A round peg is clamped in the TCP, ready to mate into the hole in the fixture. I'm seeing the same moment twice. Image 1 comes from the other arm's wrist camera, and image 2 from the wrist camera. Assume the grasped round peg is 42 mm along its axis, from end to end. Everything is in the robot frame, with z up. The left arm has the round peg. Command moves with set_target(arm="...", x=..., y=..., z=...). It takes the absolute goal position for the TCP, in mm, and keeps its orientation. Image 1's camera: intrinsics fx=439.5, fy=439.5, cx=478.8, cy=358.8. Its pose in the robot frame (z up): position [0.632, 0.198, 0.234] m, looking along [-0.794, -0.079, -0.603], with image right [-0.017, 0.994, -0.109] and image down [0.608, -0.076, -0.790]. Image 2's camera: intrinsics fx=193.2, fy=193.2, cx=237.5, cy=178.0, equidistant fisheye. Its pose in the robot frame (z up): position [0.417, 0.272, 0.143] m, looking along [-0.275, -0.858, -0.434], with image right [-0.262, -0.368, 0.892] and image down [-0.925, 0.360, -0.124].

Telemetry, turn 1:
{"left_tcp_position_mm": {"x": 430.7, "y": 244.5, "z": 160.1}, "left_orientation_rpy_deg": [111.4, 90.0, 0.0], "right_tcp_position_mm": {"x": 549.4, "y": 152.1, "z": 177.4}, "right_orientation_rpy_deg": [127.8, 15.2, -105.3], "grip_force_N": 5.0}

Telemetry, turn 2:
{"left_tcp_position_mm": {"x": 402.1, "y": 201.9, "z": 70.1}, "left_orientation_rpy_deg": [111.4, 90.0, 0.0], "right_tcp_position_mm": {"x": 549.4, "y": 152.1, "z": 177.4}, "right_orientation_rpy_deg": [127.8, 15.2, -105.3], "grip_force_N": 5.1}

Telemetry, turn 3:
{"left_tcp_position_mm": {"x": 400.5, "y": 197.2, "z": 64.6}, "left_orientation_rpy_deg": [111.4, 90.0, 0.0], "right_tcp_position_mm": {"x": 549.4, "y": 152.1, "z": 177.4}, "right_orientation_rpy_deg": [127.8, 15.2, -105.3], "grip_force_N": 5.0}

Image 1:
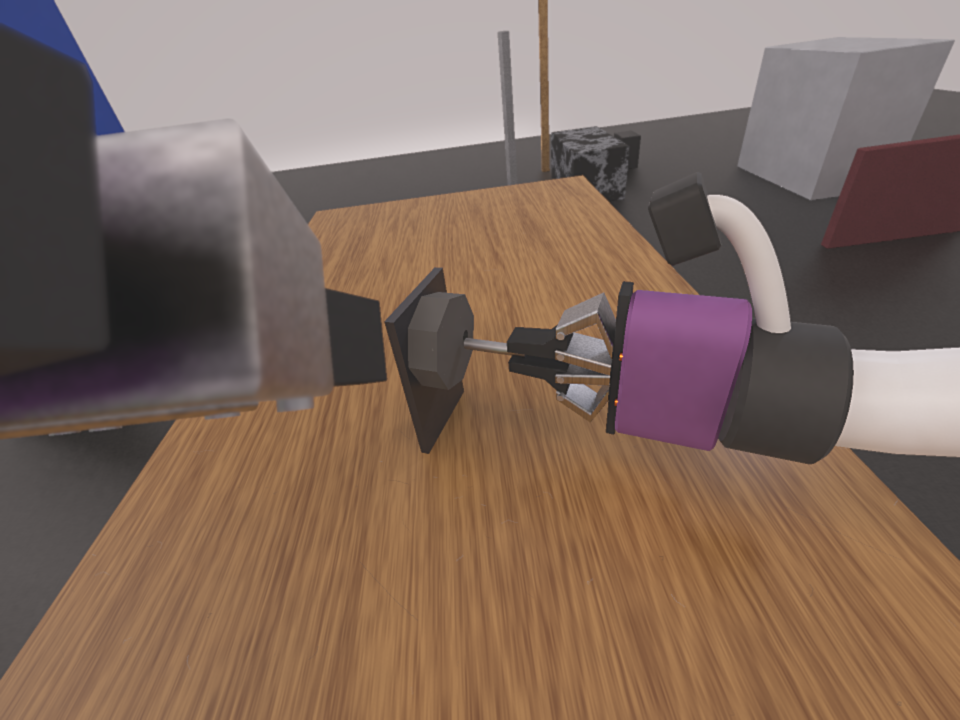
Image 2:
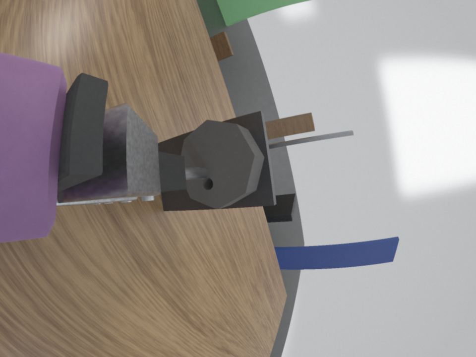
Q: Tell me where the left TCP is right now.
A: {"x": 400.5, "y": 197.2, "z": 64.6}
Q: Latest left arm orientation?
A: [111.4, 90.0, 0.0]
